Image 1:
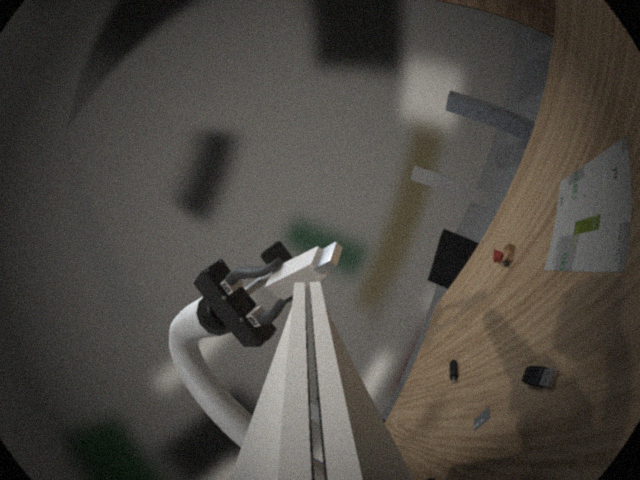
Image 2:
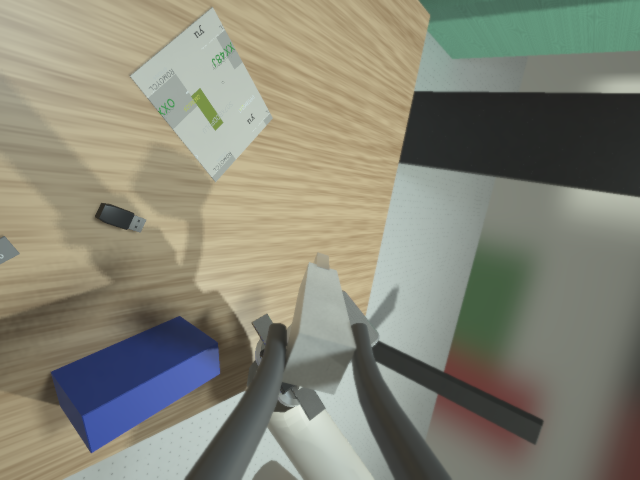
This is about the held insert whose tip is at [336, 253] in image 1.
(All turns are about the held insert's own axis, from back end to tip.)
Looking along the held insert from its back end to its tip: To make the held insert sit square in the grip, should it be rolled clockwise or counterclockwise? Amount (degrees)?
Counterclockwise, 19 degrees

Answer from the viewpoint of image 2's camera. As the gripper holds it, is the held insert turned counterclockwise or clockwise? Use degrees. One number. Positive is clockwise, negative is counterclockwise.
19
